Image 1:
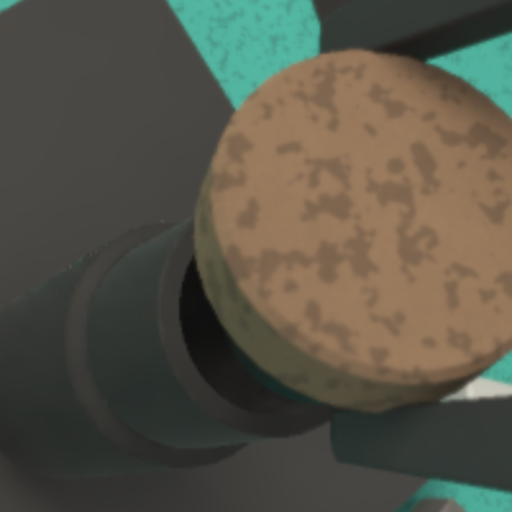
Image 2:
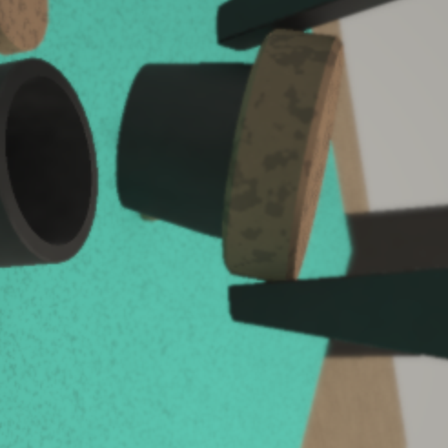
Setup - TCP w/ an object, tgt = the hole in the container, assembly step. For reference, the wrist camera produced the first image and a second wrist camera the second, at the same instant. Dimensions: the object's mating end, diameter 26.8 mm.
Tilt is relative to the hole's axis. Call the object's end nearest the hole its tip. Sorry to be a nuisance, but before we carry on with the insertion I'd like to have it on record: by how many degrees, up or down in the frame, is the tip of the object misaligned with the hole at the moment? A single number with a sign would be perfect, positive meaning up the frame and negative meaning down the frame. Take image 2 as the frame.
+16°
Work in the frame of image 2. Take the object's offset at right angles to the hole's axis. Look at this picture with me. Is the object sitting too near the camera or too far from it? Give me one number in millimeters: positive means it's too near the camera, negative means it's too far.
-2.8 mm
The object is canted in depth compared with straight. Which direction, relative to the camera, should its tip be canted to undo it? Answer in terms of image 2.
Away from the camera
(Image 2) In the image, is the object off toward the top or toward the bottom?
Top
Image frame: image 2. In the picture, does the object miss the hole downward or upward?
It misses upward in the picture.
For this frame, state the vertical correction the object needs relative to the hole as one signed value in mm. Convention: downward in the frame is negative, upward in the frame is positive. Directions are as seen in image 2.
-1.9 mm
